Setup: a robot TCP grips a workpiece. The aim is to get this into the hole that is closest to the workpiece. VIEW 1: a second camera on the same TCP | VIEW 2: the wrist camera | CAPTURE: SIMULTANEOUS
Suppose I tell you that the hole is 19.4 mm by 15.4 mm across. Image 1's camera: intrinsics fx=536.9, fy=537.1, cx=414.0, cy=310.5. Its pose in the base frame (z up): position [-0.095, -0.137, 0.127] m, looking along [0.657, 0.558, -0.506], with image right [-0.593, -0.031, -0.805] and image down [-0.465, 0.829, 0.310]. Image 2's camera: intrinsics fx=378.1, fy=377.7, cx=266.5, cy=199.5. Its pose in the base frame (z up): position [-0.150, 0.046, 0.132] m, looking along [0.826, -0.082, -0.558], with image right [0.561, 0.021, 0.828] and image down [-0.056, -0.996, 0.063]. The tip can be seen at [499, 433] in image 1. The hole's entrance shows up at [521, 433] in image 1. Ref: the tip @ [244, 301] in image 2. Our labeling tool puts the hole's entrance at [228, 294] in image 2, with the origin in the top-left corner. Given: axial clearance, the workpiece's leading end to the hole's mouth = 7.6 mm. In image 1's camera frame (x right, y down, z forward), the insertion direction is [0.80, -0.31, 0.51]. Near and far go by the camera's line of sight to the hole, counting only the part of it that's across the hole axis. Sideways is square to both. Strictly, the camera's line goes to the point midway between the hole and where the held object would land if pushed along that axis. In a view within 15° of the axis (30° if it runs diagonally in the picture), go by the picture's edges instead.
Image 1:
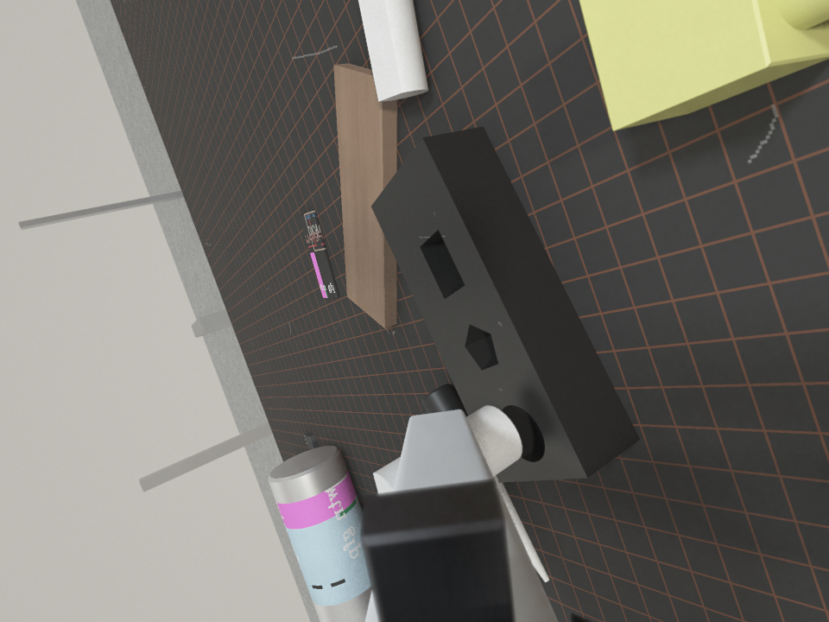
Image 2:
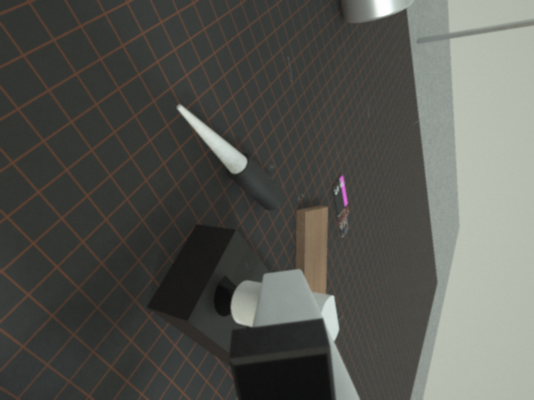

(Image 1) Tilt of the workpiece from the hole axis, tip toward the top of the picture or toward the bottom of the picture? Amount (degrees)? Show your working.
Tip at [499, 433]
10 mm back along its center line: [475, 448]
If it were straight, that would be at [475, 447]
The difference has a component of 1.2 px toward the bottom of the picture
At about 3.43 px/mm, that's 1.2 / 3.43 = 0.3 mm
Its back end leans asin(0.3 / 10) = 2° that way, so its tip points toward the top of the picture
So: Up, 2°
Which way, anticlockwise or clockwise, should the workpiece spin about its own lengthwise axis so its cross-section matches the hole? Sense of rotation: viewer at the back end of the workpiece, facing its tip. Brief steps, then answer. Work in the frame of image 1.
Across its tip, its midline runs from [495, 407] to [503, 458]
Matched to the hole, that would run from [485, 406] to [513, 461]
So it's rolled about 30° clockwise
So: Anticlockwise
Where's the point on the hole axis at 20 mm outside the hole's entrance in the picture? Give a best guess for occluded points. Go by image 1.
[474, 462]
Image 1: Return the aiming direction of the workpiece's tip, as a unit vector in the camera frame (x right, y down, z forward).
[0.80, -0.35, 0.49]
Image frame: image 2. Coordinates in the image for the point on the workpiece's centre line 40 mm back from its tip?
[326, 319]
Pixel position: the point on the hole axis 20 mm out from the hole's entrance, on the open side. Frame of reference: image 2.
[264, 304]
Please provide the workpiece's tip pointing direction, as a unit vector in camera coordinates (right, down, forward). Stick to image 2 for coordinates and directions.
[-0.82, -0.02, 0.57]
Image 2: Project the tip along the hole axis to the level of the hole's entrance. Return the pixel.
[231, 298]
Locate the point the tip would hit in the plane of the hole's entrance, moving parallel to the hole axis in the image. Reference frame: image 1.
[516, 423]
